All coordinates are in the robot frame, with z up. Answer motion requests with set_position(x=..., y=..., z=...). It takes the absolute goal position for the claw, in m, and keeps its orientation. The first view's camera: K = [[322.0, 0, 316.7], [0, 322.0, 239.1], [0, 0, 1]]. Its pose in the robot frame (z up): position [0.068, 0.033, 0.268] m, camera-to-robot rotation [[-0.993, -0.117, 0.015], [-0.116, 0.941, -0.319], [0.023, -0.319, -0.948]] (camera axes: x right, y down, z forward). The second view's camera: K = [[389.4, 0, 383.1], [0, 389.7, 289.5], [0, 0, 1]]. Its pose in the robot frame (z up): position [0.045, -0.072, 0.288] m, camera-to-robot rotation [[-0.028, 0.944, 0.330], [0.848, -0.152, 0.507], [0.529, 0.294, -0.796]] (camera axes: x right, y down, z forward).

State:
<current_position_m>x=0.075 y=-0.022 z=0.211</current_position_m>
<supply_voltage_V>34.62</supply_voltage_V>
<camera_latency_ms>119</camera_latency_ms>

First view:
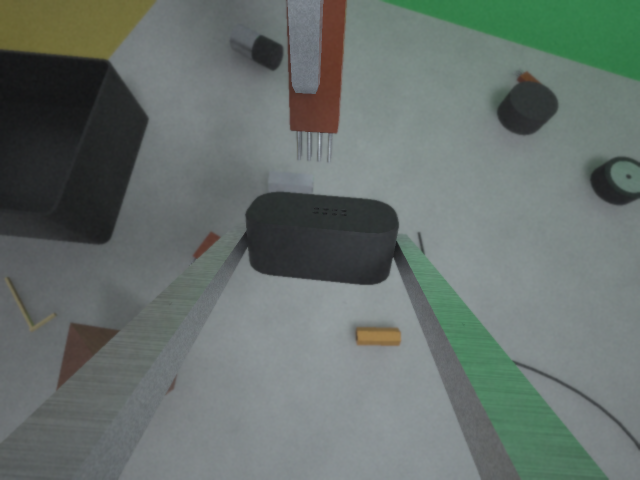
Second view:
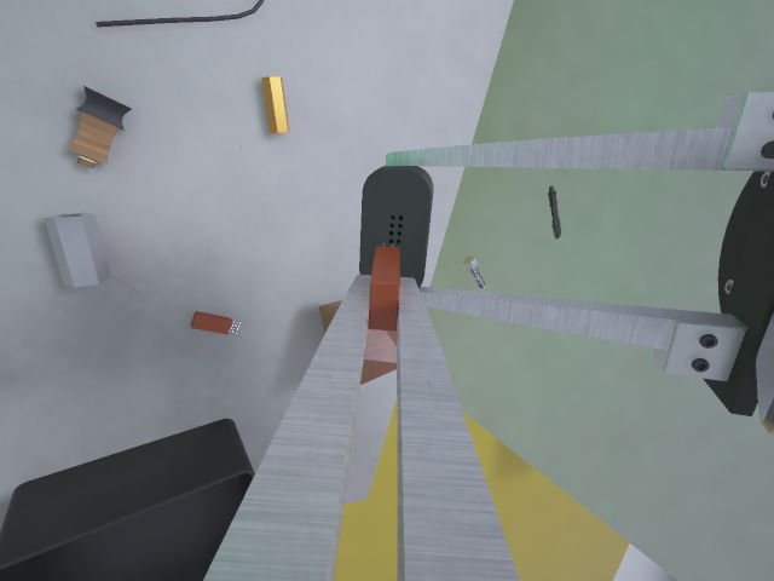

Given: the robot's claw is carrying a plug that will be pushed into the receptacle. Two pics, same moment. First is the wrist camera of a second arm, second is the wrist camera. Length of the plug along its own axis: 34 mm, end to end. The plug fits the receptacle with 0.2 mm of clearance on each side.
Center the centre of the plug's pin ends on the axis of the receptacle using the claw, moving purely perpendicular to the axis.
set_position(x=0.070, y=-0.022, z=0.212)
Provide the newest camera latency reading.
119 ms
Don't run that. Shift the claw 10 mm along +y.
set_position(x=0.075, y=-0.012, z=0.211)
